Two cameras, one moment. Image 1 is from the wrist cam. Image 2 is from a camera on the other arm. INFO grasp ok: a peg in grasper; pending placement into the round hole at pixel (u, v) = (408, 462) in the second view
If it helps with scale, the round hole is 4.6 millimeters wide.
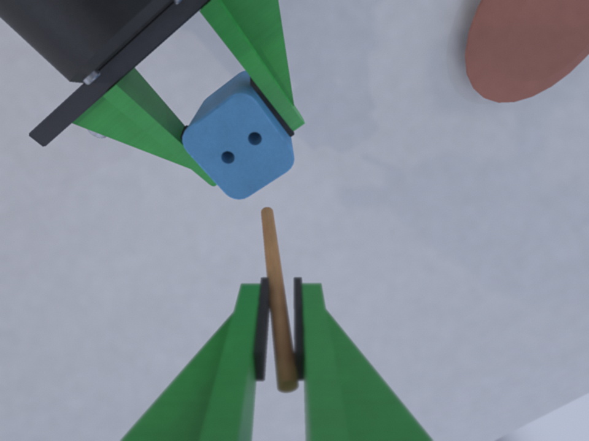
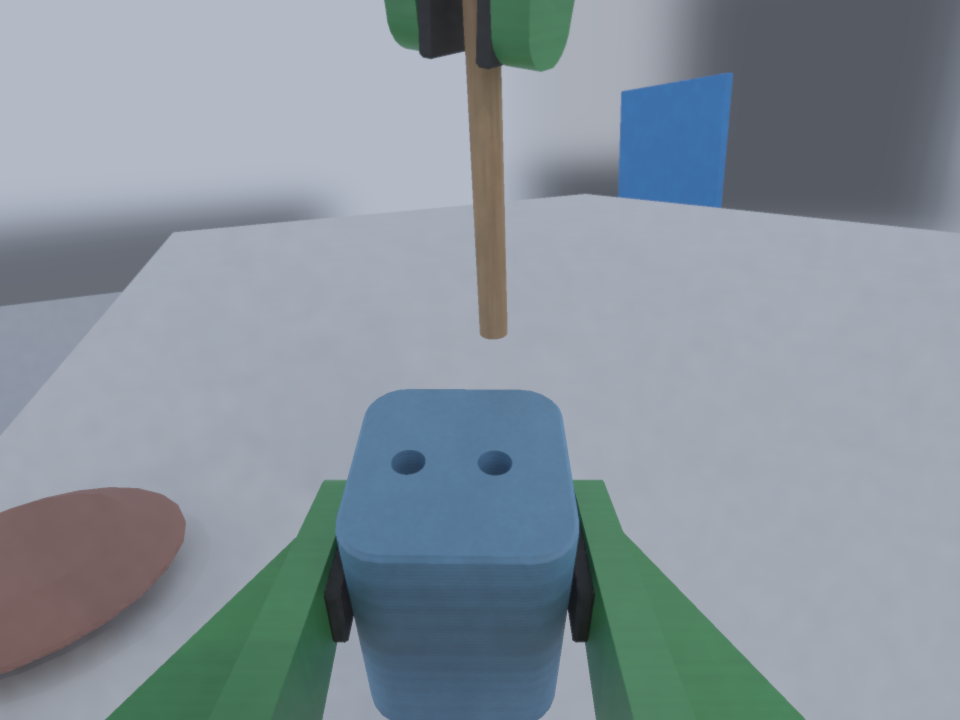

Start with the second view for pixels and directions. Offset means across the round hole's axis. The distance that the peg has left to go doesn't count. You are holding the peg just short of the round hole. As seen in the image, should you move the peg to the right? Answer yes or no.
No
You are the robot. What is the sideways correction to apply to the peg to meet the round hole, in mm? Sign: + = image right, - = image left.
-13.0 mm
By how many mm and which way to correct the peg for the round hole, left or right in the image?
13.0 mm left
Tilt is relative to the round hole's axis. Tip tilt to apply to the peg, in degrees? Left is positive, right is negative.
+2°
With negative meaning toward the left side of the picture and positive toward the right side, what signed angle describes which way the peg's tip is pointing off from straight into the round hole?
+2°
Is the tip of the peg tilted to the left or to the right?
The tip is tilted to the right.
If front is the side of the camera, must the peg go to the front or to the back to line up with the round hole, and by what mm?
To the front, 21.6 mm.
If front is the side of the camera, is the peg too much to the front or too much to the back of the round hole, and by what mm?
Too much to the back, 21.6 mm.
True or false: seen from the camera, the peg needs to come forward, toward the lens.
True
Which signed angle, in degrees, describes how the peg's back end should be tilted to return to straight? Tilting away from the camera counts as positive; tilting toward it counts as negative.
-4°
